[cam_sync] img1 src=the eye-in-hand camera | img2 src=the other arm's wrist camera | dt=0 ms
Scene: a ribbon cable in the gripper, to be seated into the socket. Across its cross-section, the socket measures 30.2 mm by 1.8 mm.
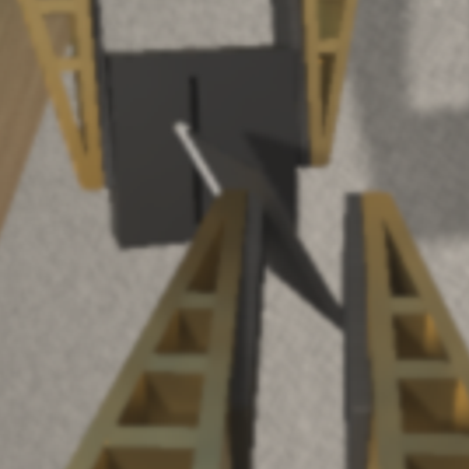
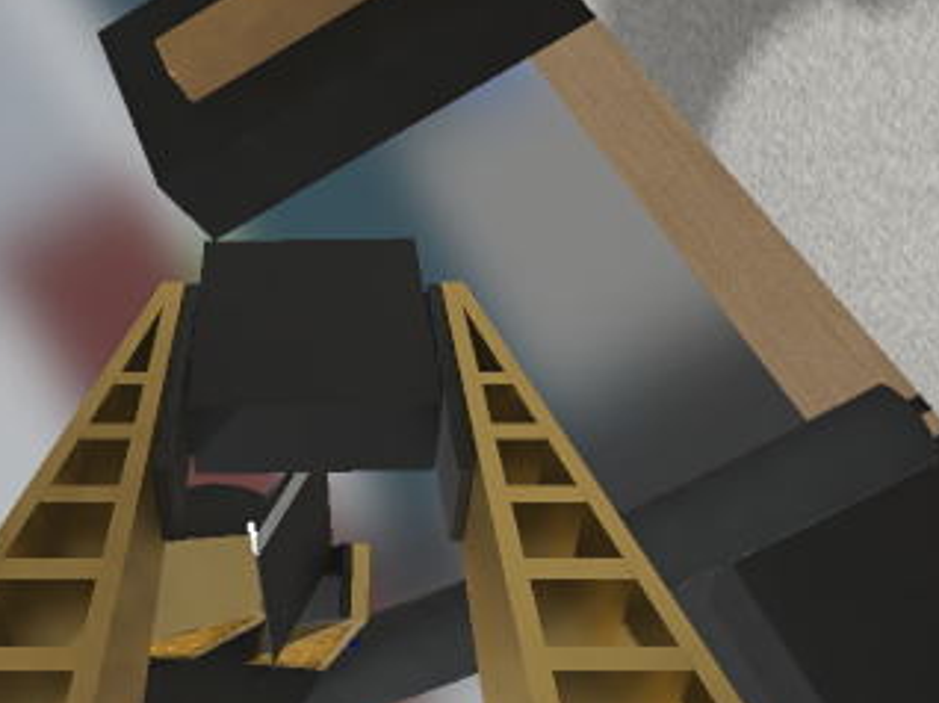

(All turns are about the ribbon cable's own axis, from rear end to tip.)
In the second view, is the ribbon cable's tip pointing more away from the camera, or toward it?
toward
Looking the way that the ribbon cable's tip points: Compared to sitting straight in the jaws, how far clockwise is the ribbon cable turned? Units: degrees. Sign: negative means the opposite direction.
-31
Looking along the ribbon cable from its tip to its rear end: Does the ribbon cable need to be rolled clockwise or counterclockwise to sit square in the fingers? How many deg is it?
counterclockwise, 31°
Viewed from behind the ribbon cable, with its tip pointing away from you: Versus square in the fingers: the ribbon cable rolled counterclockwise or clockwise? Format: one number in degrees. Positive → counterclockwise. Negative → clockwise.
31
